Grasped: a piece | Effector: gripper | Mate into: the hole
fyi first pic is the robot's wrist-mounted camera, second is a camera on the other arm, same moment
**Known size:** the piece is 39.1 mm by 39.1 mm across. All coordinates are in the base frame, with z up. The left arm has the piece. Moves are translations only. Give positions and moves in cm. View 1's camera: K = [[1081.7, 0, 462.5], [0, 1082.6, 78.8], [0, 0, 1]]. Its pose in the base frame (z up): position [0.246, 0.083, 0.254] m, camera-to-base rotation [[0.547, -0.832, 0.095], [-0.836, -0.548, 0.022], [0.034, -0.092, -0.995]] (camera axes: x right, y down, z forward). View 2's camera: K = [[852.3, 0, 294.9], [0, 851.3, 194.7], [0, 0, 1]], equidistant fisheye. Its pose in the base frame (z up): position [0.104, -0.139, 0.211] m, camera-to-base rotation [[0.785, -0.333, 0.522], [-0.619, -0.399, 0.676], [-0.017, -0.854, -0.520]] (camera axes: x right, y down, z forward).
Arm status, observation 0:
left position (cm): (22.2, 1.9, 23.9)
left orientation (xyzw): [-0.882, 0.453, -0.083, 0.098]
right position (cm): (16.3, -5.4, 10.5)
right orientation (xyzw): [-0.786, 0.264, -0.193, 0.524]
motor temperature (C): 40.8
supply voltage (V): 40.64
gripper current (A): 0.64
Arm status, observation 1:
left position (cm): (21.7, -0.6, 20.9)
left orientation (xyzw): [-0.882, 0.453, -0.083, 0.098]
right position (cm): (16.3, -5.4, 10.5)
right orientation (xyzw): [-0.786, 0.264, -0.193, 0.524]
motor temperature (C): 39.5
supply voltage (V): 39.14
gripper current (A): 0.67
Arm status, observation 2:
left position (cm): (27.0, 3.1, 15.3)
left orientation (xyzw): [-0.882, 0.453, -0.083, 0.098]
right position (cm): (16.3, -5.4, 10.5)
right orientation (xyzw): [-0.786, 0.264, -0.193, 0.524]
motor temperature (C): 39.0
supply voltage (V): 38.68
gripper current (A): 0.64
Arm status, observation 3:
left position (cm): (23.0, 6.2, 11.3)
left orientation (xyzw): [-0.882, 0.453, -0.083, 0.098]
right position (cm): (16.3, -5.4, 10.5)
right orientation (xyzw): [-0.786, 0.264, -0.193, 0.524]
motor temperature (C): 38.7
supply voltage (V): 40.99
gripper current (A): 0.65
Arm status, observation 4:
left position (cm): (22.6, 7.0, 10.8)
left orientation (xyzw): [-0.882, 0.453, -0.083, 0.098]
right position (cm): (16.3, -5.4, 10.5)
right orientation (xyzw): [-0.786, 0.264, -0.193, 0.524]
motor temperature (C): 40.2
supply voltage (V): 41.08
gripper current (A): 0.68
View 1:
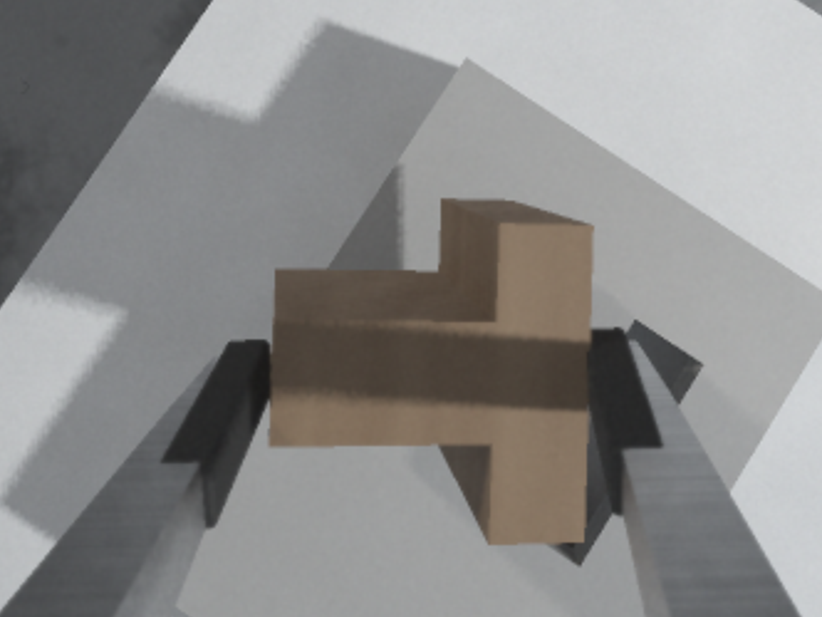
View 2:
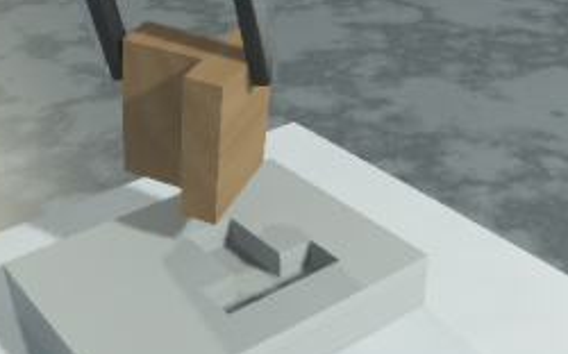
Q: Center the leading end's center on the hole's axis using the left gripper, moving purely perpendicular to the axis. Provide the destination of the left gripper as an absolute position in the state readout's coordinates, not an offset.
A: (22.7, 3.8, 10.8)
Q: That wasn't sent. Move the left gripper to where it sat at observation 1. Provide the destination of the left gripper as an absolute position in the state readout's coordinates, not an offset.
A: (21.7, -0.6, 20.9)
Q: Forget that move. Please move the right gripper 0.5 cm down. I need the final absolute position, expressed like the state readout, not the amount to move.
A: (16.3, -5.4, 10.0)
